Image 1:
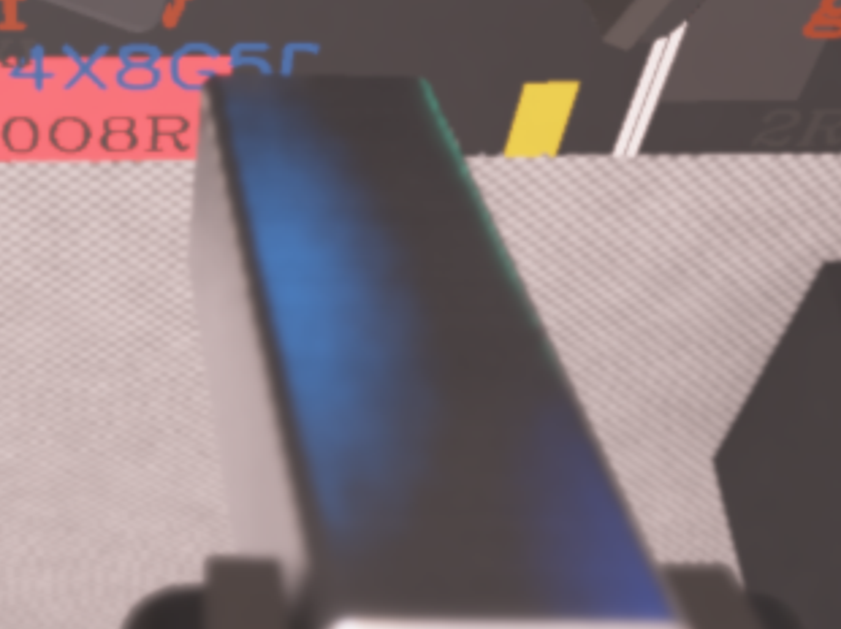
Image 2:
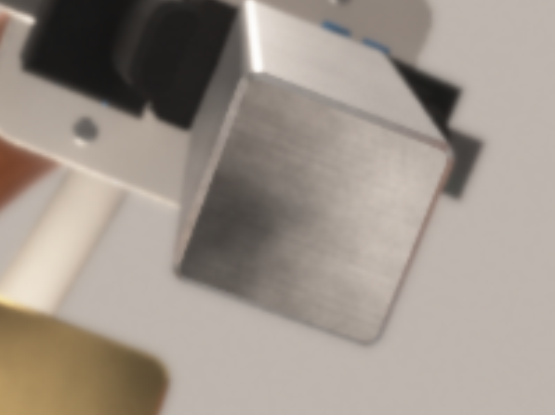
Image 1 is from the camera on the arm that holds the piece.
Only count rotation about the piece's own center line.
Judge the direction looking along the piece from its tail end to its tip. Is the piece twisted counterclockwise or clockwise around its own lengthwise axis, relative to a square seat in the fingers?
Clockwise

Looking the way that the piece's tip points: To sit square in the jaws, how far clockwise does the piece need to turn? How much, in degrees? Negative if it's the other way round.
-3

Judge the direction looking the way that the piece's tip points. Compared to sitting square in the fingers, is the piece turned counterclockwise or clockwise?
Clockwise
